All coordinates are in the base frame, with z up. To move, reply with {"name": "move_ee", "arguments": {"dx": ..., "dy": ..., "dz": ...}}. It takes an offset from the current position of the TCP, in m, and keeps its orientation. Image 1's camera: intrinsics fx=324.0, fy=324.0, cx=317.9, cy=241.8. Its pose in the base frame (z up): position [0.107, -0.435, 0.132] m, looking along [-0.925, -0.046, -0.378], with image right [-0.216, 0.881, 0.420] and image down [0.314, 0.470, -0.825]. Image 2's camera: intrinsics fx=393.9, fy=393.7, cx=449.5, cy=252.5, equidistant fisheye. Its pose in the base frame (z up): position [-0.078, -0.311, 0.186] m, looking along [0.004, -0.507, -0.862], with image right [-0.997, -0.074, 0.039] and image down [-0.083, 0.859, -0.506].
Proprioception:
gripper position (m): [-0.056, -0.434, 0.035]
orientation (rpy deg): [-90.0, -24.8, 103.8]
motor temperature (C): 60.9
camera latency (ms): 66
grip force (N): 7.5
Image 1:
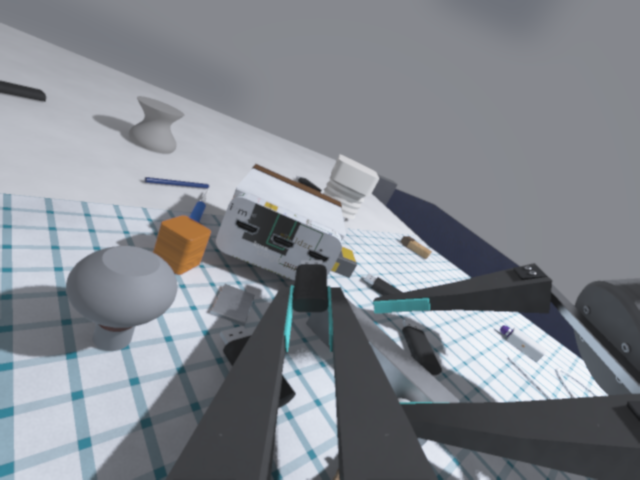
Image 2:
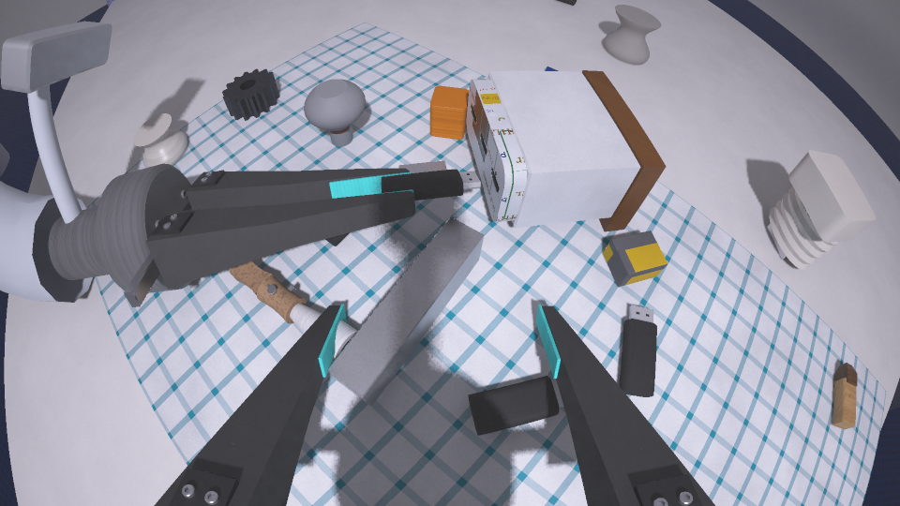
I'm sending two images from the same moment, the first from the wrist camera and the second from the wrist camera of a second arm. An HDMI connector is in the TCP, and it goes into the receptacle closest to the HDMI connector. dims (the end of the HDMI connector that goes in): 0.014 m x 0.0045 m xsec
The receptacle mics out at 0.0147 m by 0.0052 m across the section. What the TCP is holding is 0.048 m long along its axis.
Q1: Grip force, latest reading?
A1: 7.5 N
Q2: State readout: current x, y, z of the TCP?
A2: [-0.056, -0.434, 0.035]
